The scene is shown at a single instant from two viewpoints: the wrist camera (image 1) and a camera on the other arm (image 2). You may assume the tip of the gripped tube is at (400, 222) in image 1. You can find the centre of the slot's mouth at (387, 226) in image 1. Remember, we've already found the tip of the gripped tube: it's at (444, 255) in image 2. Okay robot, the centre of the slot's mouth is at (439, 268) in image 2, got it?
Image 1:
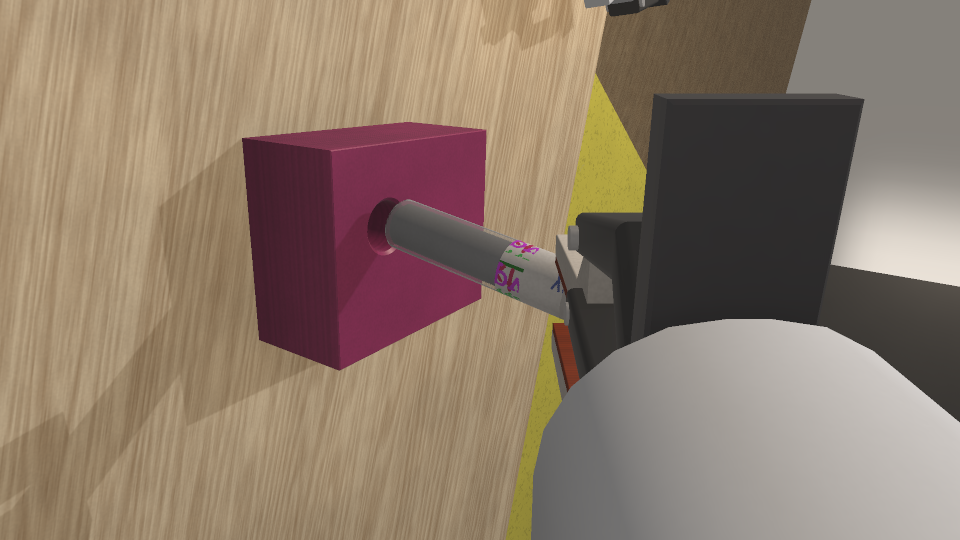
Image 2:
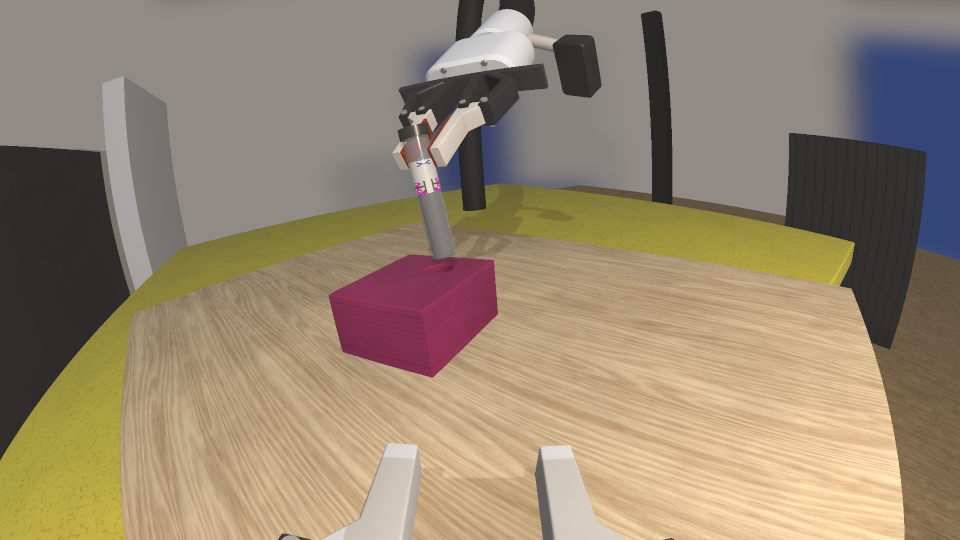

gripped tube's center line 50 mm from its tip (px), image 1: (541, 279)
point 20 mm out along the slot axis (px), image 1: (437, 237)
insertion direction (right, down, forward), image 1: [-0.83, -0.20, 0.52]
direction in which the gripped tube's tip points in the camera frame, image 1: [-0.82, -0.34, 0.46]
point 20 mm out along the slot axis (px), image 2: (436, 237)
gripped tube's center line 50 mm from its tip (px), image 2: (424, 176)
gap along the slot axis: 7.4 mm
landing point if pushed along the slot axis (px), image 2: (445, 267)
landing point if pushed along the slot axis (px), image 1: (382, 219)
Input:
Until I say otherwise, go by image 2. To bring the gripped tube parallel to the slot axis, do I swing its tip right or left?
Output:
left
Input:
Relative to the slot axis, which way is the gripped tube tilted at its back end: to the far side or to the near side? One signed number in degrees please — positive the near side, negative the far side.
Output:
-5
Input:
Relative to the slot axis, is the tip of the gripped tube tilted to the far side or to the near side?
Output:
near side
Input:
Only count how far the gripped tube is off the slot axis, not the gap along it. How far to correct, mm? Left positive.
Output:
3.8 mm
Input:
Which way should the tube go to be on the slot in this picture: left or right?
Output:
left
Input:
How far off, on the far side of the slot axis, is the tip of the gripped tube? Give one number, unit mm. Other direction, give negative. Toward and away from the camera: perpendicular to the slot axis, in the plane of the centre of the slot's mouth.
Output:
0.4
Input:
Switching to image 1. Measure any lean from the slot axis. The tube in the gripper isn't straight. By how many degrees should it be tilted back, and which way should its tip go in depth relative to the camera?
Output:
3°, tip away from the camera
